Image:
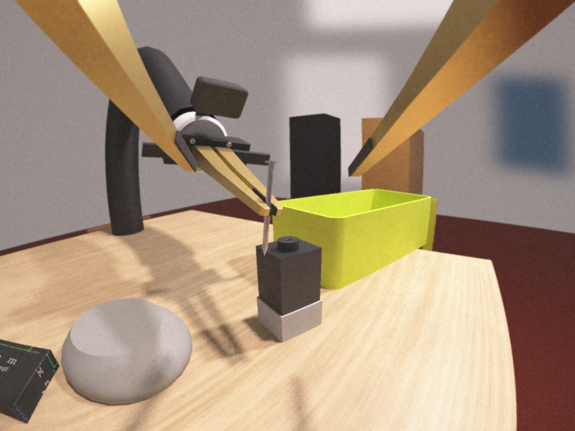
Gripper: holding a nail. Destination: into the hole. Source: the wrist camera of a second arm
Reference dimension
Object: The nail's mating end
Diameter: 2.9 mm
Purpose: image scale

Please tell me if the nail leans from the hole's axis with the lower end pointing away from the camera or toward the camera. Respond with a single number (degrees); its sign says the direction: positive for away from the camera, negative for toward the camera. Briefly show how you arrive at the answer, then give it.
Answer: If it were straight, the nail would be seen about 69° from end-on
It's seen about 72° from end-on
Its top leans 72 - 69 = 3° away from the camera, so its lower end points toward the camera
So: -3

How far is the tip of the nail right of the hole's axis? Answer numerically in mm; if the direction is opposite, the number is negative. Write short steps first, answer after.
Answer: Lower end at (264, 255), hole at (288, 239)
Gap along the axis ≈ 4.6 mm
Pushed straight in, it lands at (264, 263)
Its miss has a component of 24.0 px left
Scale that way ≈ 1.6 px/mm
Offset = 24.0 / 1.6 = 15.0 mm
So: -15.0

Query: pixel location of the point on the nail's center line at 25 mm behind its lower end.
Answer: (267, 209)

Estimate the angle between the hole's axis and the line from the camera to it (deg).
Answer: 72

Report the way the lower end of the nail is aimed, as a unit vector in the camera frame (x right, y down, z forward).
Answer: [-0.08, 0.99, 0.15]

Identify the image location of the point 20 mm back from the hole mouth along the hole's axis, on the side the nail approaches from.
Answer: (287, 211)

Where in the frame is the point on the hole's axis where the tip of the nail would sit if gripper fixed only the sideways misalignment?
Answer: (288, 233)

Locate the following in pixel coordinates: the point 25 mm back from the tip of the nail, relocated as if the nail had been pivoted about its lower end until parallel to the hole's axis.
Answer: (262, 210)
